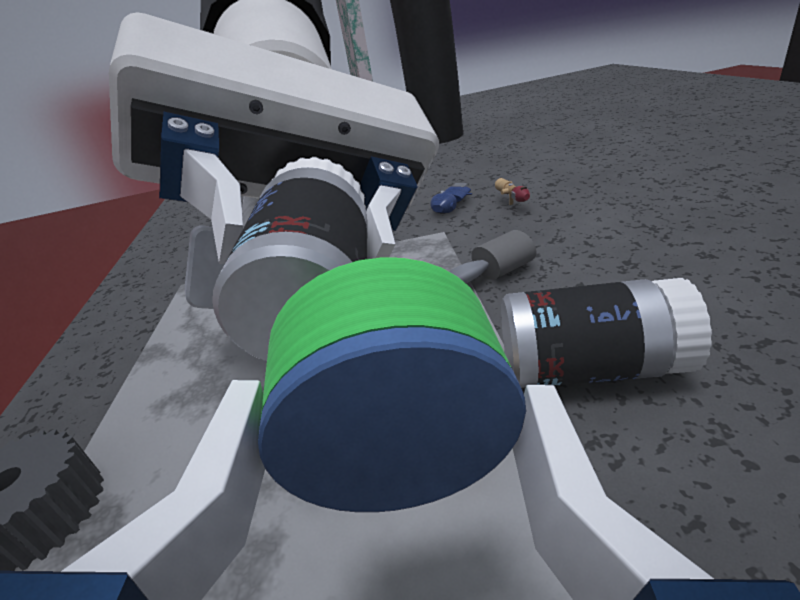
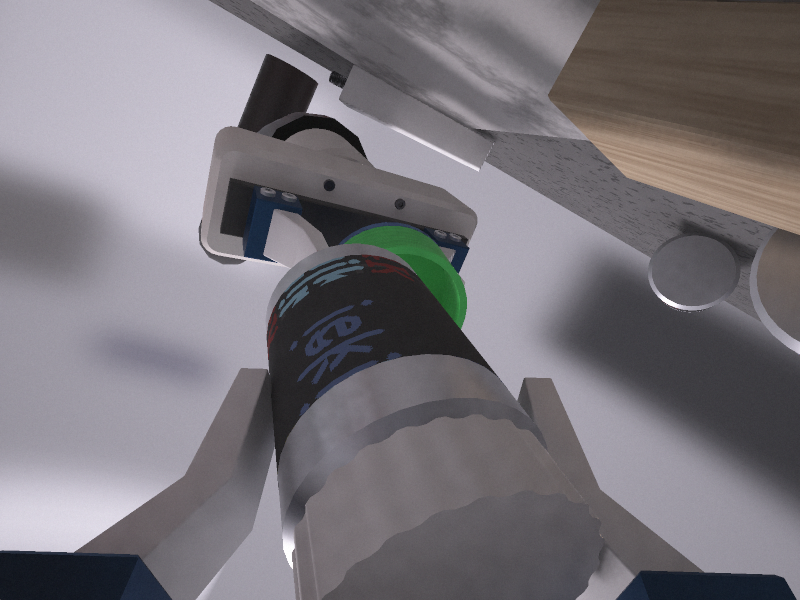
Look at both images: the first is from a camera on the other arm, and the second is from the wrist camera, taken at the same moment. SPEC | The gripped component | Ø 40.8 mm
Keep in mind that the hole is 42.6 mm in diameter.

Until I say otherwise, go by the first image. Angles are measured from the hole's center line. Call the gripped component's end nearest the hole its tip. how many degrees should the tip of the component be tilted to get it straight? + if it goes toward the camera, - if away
-2°
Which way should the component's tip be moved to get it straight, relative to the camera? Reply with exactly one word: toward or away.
away
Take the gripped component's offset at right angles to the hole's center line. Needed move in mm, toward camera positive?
10 mm
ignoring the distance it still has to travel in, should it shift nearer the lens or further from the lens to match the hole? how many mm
nearer the lens, 10 mm
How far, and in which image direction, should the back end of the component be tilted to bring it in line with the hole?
6° to the left
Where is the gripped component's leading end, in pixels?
[289, 315]
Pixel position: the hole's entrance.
[381, 350]
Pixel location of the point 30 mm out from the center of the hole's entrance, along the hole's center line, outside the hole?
[368, 273]
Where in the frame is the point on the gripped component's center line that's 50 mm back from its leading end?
[310, 231]
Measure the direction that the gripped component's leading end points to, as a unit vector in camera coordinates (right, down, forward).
[0.05, 0.58, -0.82]
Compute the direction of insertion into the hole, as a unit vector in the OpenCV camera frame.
[0.15, 0.60, -0.78]
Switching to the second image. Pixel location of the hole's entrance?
[397, 314]
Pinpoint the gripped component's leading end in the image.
[348, 316]
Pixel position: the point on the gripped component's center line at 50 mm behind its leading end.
[407, 464]
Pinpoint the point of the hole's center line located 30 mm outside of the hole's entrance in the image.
[417, 368]
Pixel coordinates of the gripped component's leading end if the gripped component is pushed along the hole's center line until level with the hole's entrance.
[341, 273]
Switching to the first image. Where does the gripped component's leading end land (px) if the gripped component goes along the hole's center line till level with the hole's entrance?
[284, 388]
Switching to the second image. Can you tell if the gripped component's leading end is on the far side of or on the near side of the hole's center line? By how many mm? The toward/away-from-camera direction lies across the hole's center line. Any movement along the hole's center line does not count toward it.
Near side, 19 mm
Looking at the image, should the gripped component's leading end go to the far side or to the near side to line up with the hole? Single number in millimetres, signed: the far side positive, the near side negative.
19
